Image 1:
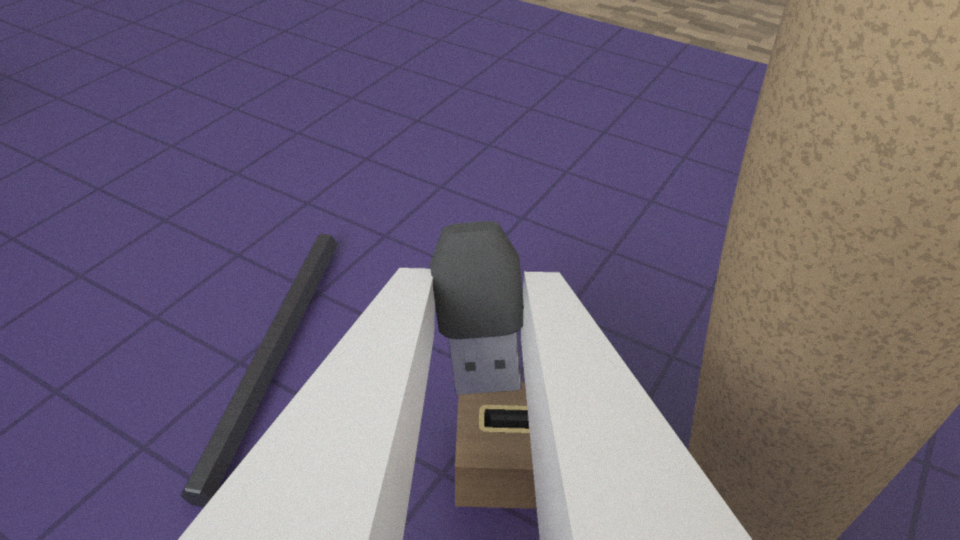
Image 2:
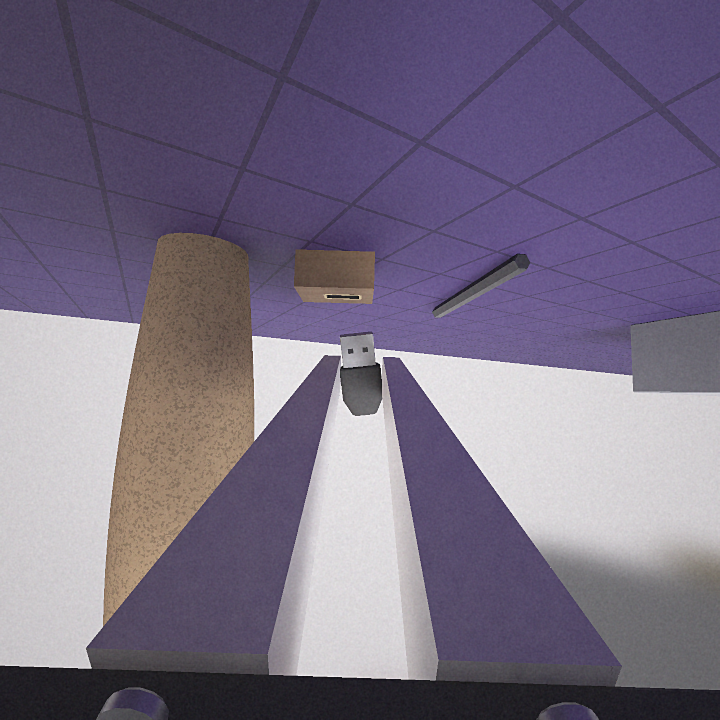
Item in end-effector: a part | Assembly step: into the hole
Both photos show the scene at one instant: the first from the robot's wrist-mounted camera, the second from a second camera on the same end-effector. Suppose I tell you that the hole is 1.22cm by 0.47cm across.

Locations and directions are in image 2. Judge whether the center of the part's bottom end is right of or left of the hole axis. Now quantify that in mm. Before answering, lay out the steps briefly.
Tip at [356, 333], hole at [342, 296]
Gap along the axis ≈ 14.9 mm
Pushed straight in, it lands at [357, 293]
Its miss has a component of 14.5 px right
Scale that way ≈ 2.68 px/mm
Offset = 14.5 / 2.68 = 5.4 mm
So: right, 5.4 mm
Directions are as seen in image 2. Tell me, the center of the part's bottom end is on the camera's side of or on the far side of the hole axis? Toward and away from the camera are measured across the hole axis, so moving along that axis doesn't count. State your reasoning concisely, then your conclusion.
Image 2: tip at [356, 333], hole at [342, 296]
Image 1: tip at [488, 387], hole at [514, 419]
Let g be the gap along the axis, d the offset away from image 2's camera, and s the offset to the right in image 2
s ≈ 5.4 mm
In image 2 it looks 13.1 mm out along the axis: 0.97 g + 0.26 d - 0.01 s = 13.1
In image 1 it looks 5.3 mm out along the axis: 0.62 g + 0.78 d - 0.03 s = 5.3
Solving: g = 14.8 mm, d = -4.8 mm
So: camera's side
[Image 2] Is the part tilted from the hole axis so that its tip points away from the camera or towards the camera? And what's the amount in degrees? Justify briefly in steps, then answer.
If it were straight, the part would be seen about 81° from end-on
It's seen about 100° from end-on
Its rear end leans 100 - 81 = 19° away from the camera, so its tip points towards the camera
So: towards, 19°
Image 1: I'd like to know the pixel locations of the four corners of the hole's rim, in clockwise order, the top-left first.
[484, 408], [544, 410], [545, 429], [483, 427]
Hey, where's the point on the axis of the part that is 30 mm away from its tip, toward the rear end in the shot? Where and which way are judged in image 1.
[471, 231]
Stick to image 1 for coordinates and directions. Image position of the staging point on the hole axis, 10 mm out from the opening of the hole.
[517, 386]
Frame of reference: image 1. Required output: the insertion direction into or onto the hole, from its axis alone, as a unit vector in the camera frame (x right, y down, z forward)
[-0.02, 0.75, 0.67]
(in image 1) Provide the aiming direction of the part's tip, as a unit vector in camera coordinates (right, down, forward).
[0.10, 0.92, 0.37]
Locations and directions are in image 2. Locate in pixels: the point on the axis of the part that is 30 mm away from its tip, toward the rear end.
[364, 410]
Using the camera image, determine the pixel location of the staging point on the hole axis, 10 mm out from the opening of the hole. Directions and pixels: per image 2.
[341, 322]
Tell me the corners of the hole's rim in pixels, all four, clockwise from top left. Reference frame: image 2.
[326, 294], [358, 295], [358, 298], [327, 297]
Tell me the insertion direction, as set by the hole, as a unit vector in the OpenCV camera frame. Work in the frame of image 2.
[0.03, -1.00, 0.09]
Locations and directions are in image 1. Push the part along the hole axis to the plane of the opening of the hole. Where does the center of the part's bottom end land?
[486, 437]
